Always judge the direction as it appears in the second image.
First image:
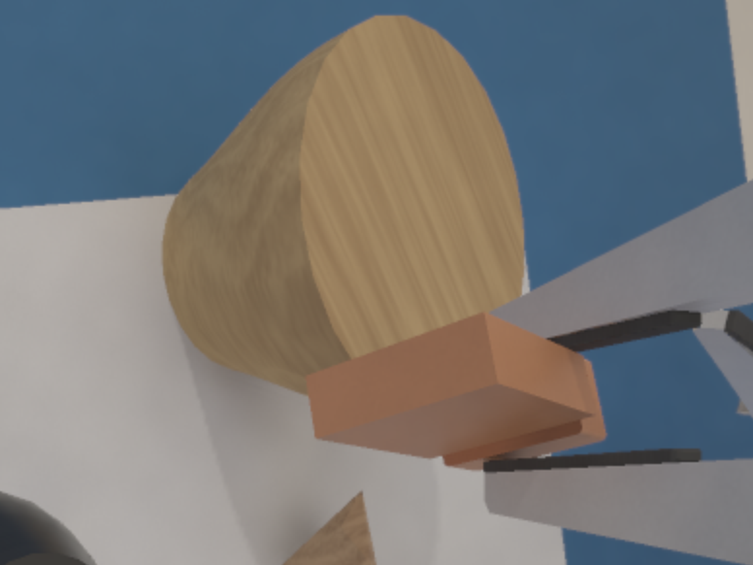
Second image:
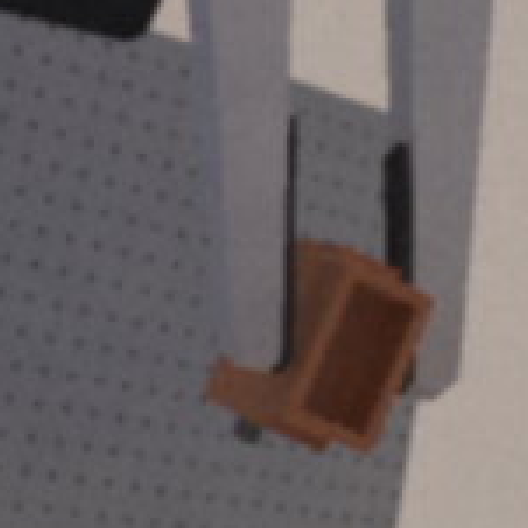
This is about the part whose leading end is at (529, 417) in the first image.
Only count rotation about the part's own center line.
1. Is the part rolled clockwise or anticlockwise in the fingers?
clockwise
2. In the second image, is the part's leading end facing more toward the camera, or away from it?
toward
